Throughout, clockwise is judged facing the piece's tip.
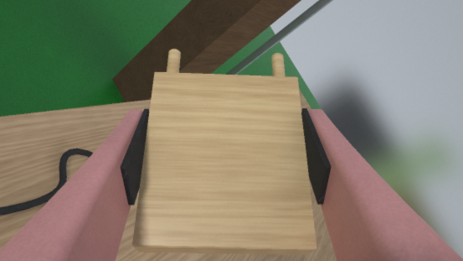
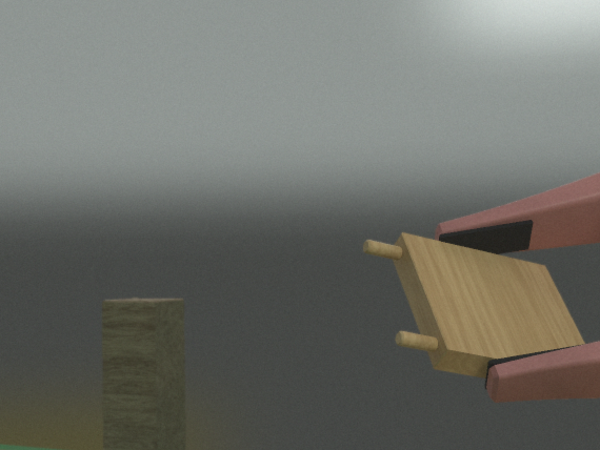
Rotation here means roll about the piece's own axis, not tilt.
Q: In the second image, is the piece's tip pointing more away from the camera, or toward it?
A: Toward

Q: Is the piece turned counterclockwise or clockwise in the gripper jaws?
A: Counterclockwise
